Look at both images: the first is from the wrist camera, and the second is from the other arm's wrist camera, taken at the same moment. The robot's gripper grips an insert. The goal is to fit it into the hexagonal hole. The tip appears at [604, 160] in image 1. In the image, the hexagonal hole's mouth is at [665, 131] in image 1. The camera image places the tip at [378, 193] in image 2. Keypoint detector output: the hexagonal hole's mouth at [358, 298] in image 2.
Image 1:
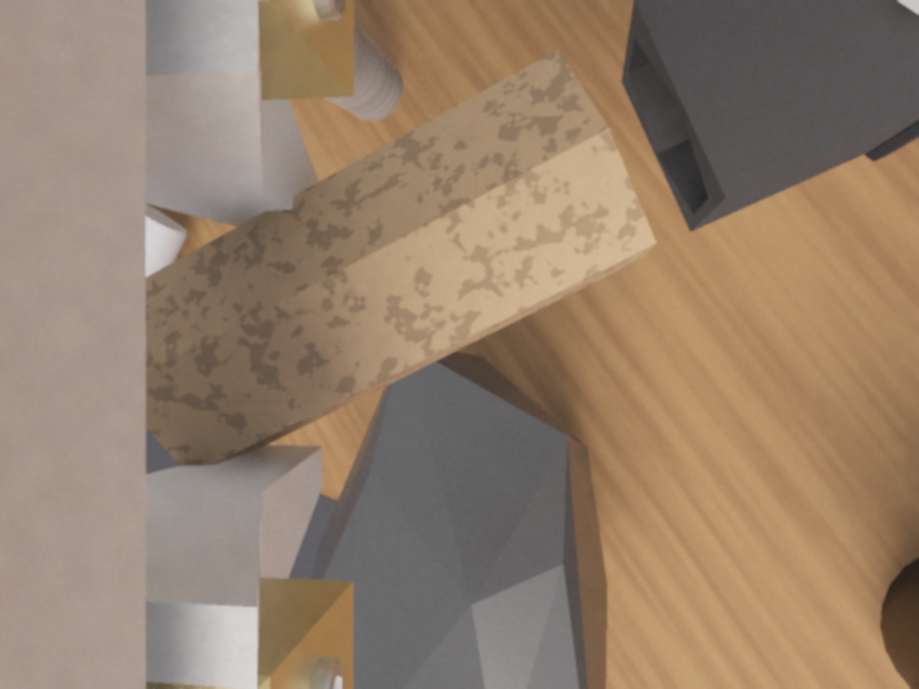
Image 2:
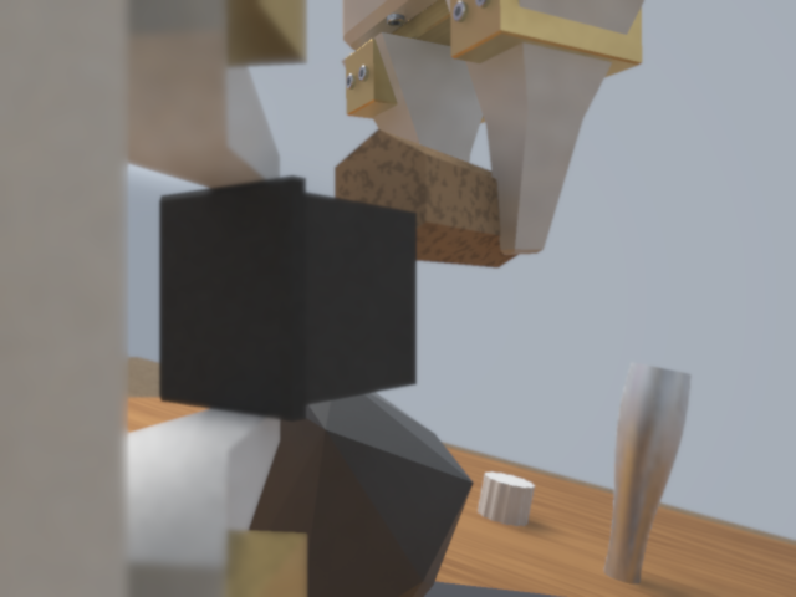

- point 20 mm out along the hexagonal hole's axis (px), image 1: [531, 194]

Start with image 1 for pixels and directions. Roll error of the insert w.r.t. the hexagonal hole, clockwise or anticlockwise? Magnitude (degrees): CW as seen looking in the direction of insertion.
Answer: 0 degrees
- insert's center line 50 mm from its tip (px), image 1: [226, 358]
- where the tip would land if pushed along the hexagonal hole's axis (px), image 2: [340, 185]

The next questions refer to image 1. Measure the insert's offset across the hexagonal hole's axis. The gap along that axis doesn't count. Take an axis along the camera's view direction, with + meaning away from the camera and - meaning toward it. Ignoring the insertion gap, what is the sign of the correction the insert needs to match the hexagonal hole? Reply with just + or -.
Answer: +

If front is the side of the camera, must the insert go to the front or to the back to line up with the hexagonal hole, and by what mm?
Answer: To the back, 21.7 mm.
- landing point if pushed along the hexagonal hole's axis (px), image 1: [703, 113]
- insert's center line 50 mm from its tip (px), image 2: [487, 218]

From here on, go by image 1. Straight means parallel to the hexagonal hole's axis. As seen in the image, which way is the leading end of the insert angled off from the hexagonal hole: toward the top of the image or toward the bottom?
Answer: top

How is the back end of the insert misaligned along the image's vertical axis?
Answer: Tilted down
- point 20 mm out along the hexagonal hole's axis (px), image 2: [419, 298]
